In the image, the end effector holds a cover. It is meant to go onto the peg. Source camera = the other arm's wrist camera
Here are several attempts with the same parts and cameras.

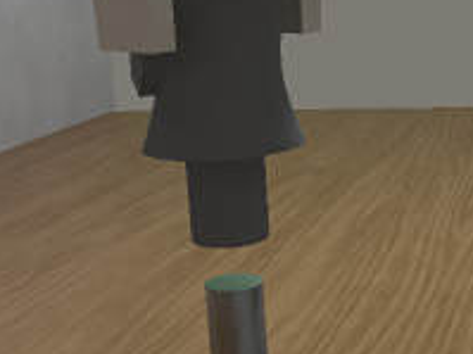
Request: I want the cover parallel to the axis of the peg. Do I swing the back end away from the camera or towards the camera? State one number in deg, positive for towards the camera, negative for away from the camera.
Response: 0

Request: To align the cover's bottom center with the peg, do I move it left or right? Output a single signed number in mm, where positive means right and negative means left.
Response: 0.0

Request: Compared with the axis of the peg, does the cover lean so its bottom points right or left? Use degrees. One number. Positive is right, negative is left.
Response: 0
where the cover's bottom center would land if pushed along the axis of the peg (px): (234, 281)
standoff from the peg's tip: 10.9 mm

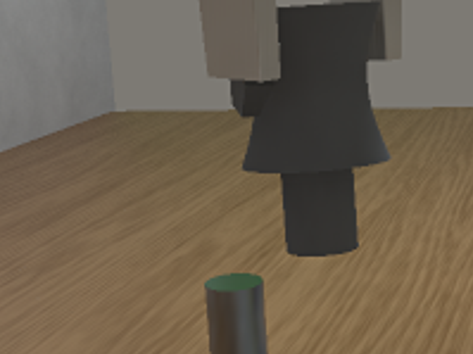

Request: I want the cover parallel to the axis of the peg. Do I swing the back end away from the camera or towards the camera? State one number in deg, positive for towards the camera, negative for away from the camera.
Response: 5

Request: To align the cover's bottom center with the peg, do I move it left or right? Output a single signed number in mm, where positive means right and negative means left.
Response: -22.3

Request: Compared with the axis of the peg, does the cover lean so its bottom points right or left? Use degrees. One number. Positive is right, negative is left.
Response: 1
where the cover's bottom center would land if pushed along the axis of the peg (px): (322, 253)
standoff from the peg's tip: 0.9 mm

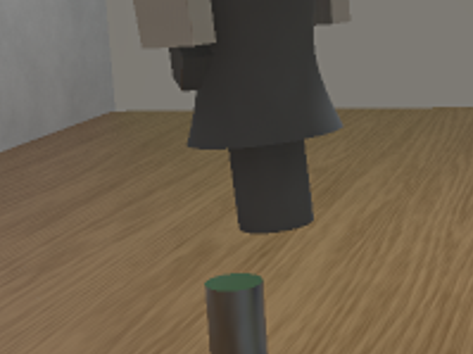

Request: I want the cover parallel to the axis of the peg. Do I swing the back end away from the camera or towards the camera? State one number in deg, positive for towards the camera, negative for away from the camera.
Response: 3

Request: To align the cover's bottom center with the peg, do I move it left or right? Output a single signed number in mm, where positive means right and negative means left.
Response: -11.2

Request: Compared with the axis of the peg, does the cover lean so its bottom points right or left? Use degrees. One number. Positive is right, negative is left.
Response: 4
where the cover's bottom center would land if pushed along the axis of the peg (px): (279, 267)
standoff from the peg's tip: 11.0 mm

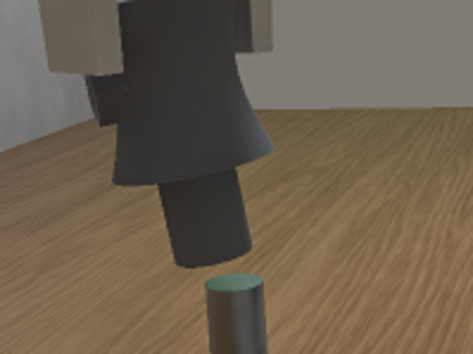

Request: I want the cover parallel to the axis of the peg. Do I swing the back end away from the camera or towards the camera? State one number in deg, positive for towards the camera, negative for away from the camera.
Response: 1

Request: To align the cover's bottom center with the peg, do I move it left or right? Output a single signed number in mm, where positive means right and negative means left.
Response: 4.2

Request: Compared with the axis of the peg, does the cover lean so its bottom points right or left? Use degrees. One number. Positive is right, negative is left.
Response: 8
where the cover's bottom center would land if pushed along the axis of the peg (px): (216, 286)
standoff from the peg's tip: 7.6 mm
